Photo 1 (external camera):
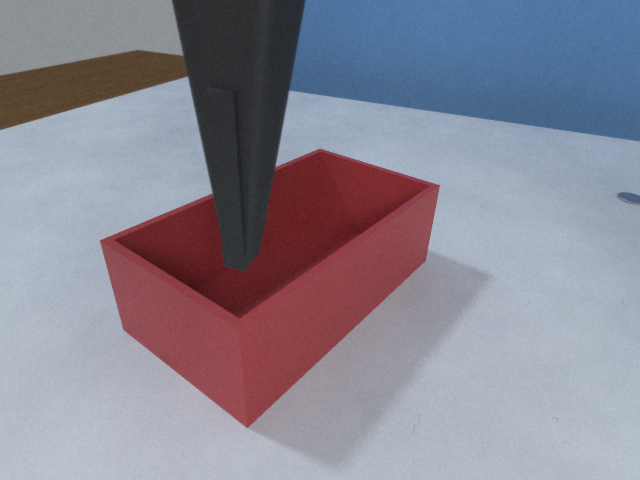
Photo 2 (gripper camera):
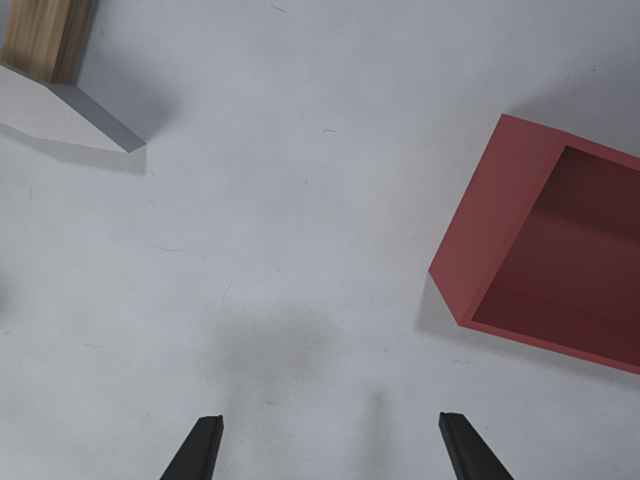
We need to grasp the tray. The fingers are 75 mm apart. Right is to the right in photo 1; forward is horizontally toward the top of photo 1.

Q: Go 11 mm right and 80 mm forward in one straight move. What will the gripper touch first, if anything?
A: Nothing
